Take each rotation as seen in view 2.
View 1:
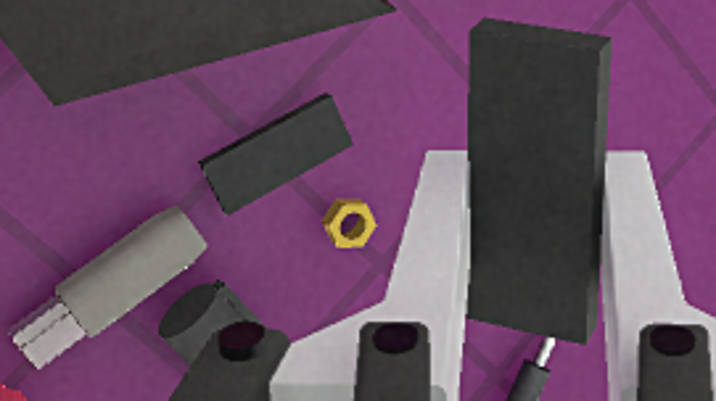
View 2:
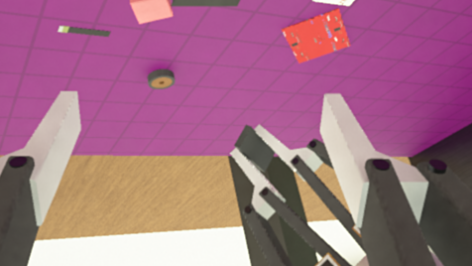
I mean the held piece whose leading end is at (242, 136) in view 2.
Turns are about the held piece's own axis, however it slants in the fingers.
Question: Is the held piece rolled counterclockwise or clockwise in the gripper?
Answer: counterclockwise
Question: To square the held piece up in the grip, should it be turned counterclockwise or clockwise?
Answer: clockwise
